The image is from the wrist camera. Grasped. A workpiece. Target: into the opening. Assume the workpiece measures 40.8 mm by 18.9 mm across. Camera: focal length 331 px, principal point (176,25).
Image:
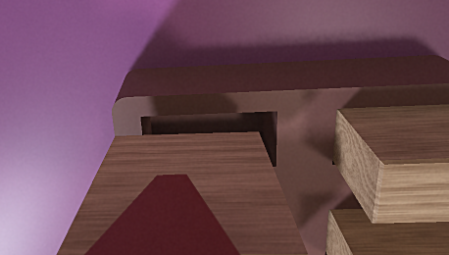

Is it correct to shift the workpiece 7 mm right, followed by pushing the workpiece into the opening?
Not yet. Tilt the workpiece's back end 8° to the far side, pivoting on its leading end. Then make that move, and slide it straight in.
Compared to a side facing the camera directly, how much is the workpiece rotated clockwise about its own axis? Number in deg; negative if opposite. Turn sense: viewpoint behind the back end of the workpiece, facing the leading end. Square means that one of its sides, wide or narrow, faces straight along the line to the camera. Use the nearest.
-5
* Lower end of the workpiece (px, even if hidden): (187,163)
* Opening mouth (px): (209,142)
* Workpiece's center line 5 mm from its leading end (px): (187,173)
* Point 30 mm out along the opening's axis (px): (217,223)
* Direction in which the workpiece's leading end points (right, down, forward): [0.06, -0.15, 0.99]
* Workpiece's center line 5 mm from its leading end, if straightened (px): (187,175)
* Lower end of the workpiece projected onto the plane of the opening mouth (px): (187,142)
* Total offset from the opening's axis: 7 mm
